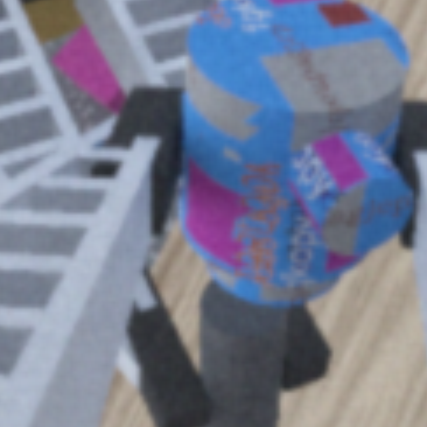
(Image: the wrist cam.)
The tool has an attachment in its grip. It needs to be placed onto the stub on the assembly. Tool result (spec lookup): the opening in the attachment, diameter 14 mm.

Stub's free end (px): (244, 301)
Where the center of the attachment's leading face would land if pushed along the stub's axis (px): (270, 319)
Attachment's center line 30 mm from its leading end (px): (294, 86)

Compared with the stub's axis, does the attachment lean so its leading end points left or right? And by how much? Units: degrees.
Left, 2°
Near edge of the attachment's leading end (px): (273, 307)
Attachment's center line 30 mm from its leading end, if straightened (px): (285, 94)

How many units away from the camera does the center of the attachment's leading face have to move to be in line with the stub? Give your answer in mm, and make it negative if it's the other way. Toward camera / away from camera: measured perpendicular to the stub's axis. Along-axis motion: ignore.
3.3

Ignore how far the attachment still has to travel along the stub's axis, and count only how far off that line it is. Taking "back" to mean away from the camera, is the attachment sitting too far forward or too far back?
too far forward

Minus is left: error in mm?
4.2 mm

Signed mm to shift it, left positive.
4.2 mm
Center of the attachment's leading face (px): (275, 254)

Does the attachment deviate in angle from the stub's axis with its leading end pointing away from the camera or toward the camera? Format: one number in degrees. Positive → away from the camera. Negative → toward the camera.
-4

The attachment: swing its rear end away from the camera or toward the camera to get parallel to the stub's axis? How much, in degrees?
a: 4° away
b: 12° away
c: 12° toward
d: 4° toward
d
